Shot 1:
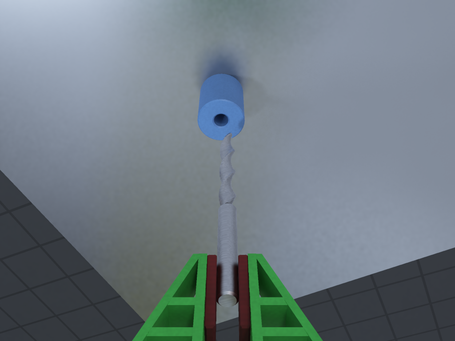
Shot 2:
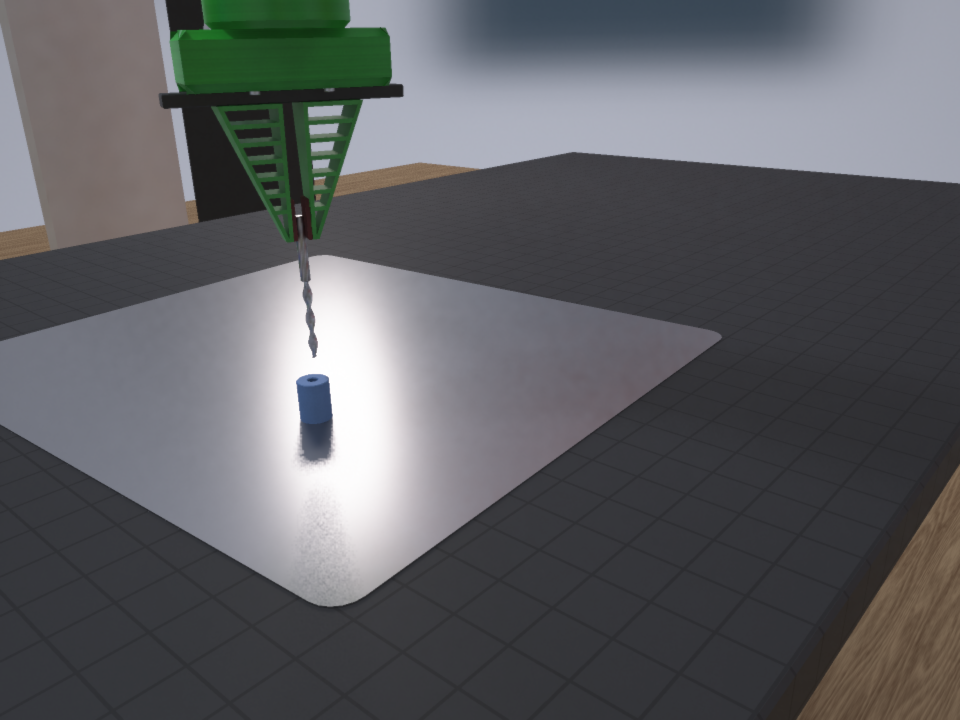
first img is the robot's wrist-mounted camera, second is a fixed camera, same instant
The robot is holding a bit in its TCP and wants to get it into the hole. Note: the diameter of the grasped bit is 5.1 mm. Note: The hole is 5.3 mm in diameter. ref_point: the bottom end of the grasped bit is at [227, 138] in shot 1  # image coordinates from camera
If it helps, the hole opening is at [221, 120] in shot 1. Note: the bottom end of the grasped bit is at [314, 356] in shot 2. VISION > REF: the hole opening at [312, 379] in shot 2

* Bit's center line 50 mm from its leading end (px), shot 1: [227, 231]
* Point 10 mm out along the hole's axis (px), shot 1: [220, 135]
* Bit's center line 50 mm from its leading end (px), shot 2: [303, 263]
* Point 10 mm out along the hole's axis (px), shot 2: [310, 361]
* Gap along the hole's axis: 13 mm
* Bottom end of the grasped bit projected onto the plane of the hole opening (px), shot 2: [316, 378]
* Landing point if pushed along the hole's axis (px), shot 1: [227, 120]

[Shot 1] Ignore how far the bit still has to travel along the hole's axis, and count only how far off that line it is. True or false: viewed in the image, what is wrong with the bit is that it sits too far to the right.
True

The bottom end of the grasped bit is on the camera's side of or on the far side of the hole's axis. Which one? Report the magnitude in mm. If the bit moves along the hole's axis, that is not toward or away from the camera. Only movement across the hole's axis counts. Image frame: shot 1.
0 mm

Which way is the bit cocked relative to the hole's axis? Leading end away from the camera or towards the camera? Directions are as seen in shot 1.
Away

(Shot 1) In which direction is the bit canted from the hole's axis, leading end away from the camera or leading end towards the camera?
Away

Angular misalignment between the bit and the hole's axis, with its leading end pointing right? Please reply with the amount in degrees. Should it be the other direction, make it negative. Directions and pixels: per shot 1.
0
